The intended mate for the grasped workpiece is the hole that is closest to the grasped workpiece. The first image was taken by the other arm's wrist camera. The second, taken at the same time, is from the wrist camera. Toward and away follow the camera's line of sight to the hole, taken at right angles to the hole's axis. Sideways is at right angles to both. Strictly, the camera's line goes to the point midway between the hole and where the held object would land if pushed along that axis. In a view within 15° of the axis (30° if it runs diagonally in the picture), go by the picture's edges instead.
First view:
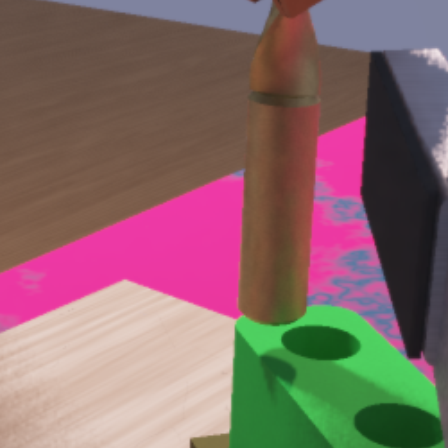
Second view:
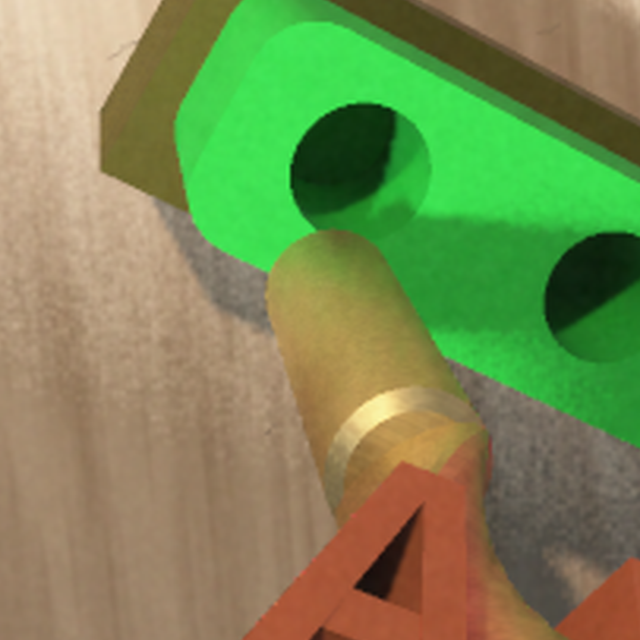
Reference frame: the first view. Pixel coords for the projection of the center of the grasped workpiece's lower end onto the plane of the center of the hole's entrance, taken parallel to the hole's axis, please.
(269, 349)
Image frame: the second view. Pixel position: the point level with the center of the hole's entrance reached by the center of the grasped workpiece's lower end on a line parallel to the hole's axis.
(317, 265)
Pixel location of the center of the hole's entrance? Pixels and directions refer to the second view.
(361, 173)
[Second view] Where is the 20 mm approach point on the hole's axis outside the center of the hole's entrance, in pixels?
(398, 228)
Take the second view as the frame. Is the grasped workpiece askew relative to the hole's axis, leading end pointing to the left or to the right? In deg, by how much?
0.0°
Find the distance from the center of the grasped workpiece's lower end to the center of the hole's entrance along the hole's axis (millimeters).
7 mm
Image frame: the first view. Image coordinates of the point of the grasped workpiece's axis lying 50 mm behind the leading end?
(287, 45)
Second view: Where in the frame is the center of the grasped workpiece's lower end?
(327, 287)
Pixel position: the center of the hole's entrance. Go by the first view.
(320, 342)
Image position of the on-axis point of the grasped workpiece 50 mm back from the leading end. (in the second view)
(437, 532)
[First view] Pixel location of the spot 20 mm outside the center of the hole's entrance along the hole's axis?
(327, 241)
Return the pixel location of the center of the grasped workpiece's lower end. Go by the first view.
(271, 313)
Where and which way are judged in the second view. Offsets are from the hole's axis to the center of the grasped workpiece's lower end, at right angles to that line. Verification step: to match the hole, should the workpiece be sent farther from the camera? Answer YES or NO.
NO
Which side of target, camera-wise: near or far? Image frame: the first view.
Near.
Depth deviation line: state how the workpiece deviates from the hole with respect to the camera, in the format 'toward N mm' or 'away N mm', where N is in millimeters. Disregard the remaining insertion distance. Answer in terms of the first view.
toward 5 mm
